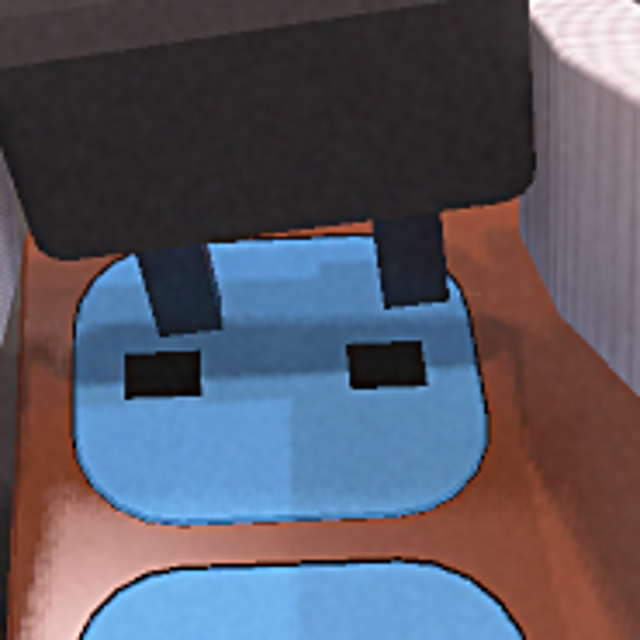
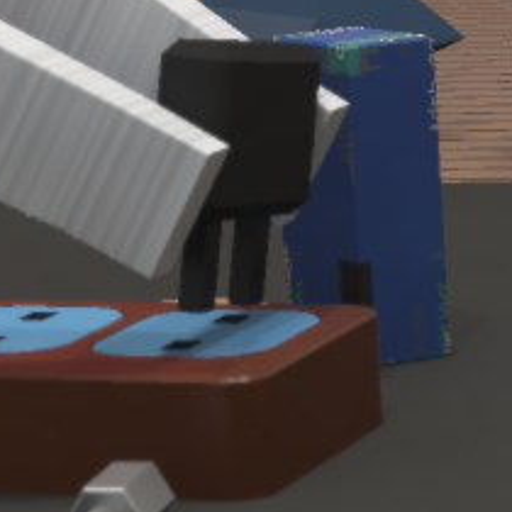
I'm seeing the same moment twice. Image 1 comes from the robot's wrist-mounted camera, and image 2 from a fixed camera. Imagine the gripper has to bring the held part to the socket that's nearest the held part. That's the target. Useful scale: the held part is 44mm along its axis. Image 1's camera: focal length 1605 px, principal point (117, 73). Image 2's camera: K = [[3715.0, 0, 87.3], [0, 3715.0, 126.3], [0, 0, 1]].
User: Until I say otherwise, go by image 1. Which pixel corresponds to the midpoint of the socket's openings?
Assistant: (274, 369)

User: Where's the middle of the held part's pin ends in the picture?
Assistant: (302, 307)

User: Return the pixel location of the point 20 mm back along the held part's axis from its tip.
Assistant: (274, 164)

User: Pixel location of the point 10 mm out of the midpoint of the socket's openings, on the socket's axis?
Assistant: (274, 312)

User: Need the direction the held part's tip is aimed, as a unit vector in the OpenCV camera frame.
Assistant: [0.20, 0.73, 0.65]

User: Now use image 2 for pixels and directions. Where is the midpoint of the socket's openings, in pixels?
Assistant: (206, 331)

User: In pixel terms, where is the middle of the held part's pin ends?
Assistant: (220, 308)

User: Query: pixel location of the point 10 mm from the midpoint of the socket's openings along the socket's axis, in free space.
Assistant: (203, 272)

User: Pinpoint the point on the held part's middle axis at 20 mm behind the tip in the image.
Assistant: (231, 188)

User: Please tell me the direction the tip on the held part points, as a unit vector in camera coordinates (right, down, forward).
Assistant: [-0.09, 0.99, 0.05]

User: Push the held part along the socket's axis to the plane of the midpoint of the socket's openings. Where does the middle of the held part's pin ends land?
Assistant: (222, 335)

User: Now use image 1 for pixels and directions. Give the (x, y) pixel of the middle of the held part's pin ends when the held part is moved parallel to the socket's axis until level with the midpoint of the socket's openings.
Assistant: (301, 333)

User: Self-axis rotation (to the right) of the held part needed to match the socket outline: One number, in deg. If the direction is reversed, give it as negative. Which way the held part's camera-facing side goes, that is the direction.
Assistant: 0

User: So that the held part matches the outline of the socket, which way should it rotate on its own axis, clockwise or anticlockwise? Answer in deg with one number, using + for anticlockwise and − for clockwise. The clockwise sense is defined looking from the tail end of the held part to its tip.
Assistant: 0

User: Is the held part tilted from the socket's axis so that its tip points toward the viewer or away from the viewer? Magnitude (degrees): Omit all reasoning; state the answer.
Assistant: toward, 5°

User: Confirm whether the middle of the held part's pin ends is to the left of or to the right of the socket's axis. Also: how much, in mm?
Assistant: right, 2.6 mm

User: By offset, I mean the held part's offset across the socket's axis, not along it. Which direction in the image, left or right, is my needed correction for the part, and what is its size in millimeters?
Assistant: Left, 2.6 mm

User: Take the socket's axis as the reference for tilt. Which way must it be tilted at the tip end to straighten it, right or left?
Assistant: left

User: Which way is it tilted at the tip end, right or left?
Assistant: right

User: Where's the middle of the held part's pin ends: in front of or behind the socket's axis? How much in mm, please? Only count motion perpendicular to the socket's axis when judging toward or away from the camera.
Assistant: behind, 4.3 mm

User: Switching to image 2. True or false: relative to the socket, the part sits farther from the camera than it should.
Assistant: False

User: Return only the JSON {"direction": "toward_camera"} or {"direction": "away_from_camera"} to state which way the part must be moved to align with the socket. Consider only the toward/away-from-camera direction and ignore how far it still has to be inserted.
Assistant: {"direction": "away_from_camera"}

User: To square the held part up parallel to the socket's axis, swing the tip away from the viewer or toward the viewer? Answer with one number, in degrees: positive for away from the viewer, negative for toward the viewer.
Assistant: 5

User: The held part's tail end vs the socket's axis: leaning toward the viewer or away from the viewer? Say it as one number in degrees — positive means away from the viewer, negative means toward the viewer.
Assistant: 5
